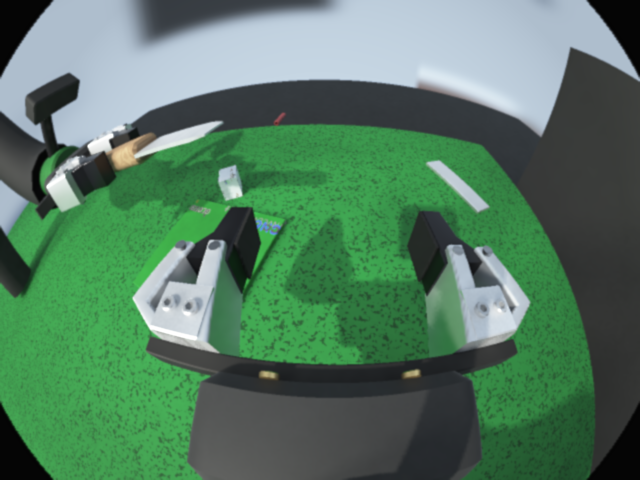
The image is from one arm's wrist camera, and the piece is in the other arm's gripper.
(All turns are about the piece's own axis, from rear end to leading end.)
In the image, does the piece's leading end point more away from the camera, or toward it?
toward
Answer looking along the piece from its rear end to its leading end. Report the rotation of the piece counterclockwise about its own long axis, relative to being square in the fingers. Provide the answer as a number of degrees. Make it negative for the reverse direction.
3
